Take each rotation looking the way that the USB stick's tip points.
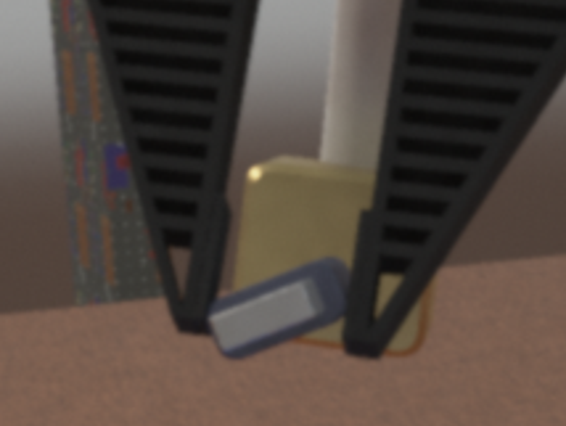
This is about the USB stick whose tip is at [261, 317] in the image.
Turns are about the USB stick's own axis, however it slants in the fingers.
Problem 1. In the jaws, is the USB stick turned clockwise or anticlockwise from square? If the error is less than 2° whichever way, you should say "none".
Clockwise
